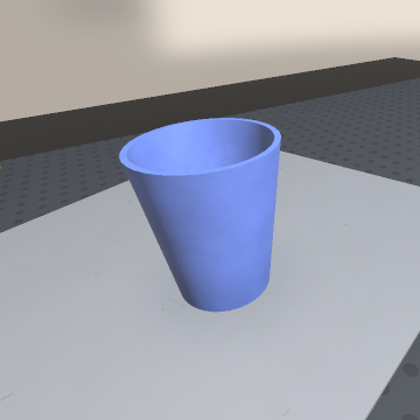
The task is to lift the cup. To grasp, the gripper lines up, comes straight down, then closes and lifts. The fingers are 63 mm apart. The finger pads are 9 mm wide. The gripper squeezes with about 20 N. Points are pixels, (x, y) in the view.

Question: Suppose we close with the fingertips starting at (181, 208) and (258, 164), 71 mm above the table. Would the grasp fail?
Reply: Yes.
